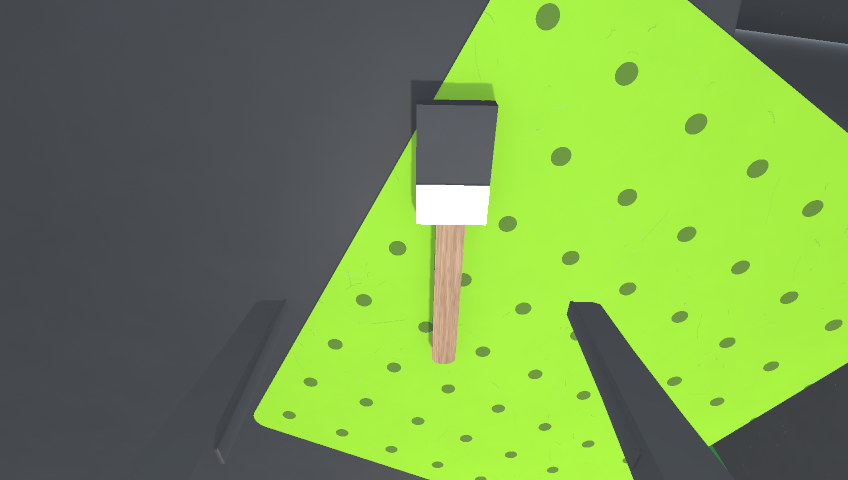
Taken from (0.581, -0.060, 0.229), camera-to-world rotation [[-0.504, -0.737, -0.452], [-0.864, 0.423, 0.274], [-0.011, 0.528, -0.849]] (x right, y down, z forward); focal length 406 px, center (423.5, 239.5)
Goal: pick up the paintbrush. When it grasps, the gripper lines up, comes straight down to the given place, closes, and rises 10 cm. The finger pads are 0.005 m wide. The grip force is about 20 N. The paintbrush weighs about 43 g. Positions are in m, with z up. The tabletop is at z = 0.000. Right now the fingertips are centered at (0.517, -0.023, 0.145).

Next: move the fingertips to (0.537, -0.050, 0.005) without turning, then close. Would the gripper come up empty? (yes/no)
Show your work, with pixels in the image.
Open fingertips: (380, 84) and (526, 84)
Their height above the table: 0.005 m
Way in: clear.
Between the pads: nothing. They close 0.006 m to the side of it.
Answer: yes
